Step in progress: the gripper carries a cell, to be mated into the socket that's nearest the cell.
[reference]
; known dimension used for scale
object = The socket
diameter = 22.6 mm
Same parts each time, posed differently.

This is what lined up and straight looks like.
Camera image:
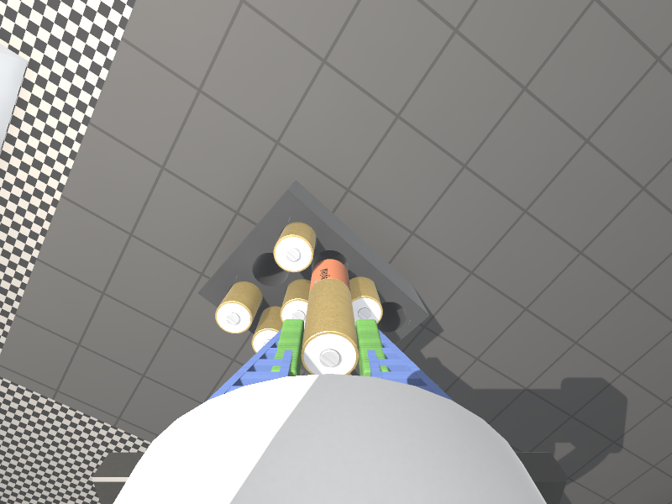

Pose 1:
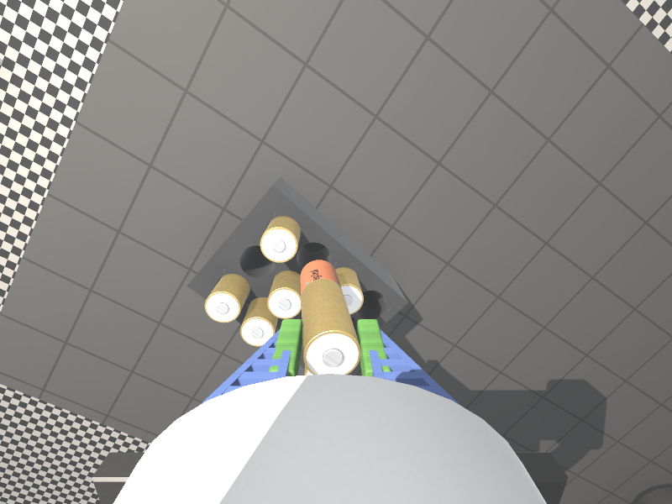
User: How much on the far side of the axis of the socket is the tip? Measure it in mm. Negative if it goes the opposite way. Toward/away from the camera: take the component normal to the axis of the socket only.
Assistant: +1.4
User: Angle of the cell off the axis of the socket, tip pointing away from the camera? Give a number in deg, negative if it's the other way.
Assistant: 0
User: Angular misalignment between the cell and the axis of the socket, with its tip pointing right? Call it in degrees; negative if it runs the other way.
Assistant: -4

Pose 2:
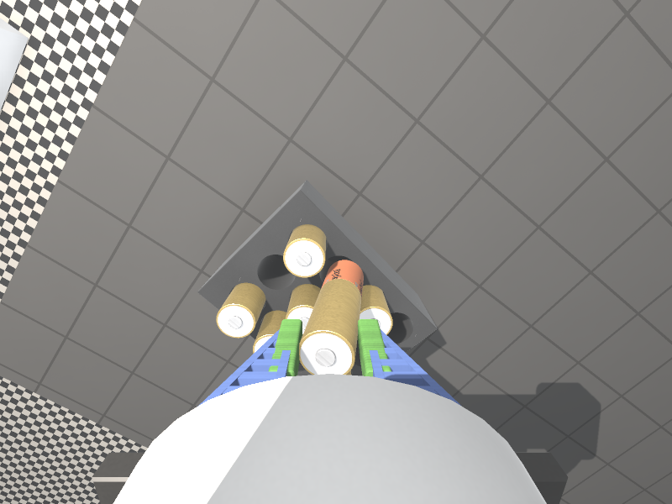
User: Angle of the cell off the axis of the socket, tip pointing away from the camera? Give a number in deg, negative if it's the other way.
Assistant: +1
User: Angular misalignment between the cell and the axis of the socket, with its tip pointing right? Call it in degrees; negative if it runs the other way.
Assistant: +8

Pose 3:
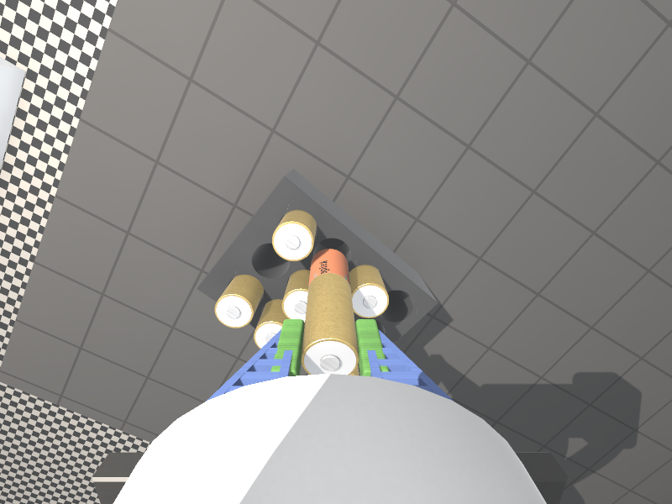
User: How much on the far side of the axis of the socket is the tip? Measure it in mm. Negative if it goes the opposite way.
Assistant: +2.2
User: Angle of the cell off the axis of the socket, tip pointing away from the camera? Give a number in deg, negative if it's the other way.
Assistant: -7
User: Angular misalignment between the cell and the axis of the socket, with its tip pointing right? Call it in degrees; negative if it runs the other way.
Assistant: 0

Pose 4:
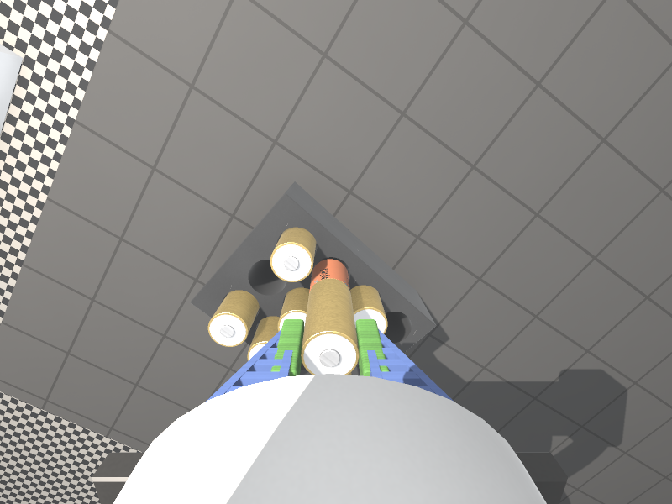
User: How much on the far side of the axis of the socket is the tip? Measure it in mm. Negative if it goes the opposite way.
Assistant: +0.1
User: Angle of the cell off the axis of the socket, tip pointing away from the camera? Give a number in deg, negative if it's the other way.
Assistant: 0
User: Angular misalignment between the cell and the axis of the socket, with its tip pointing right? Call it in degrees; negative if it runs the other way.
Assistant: 0

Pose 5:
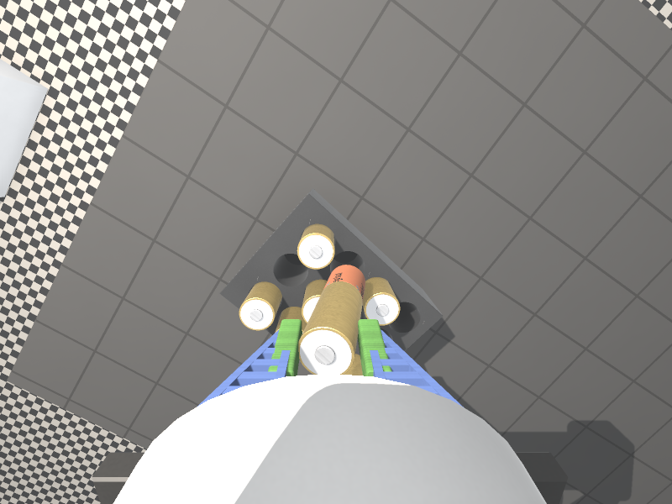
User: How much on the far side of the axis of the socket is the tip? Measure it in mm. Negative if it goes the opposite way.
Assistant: +1.0
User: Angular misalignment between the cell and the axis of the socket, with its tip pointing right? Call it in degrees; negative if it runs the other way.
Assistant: +10

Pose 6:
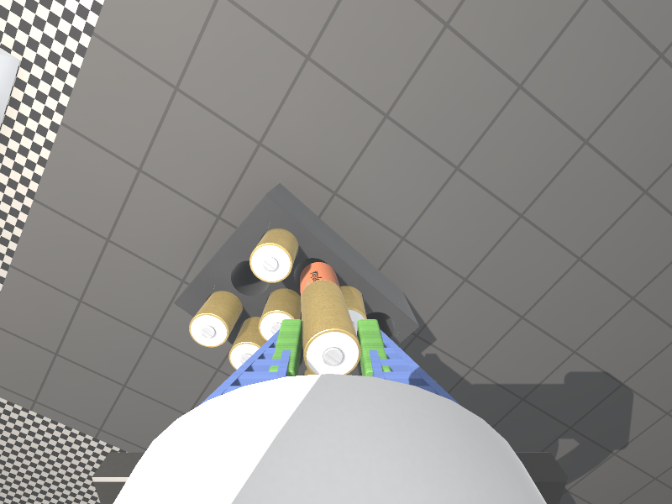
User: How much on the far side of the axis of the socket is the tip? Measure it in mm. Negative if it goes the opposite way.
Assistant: +0.9
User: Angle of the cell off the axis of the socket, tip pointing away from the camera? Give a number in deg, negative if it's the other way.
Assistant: +3
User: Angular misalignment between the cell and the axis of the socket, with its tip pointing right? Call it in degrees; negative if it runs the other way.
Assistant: -6

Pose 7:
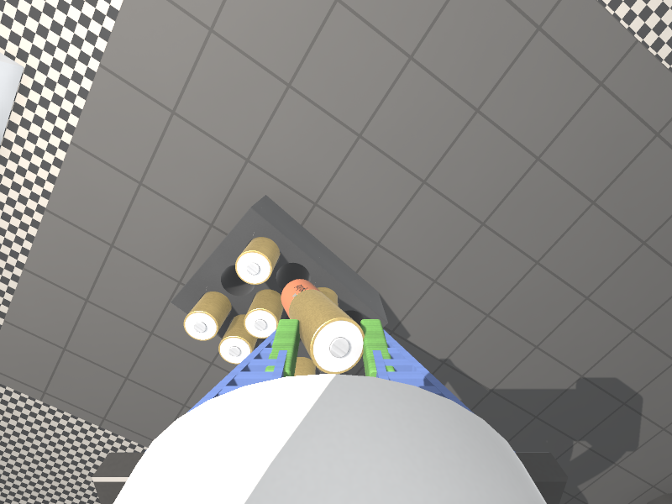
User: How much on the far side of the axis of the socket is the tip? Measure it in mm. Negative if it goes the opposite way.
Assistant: -2.3
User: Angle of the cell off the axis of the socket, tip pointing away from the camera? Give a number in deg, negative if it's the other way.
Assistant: +17
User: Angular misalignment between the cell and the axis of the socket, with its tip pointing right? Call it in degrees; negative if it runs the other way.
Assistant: -14
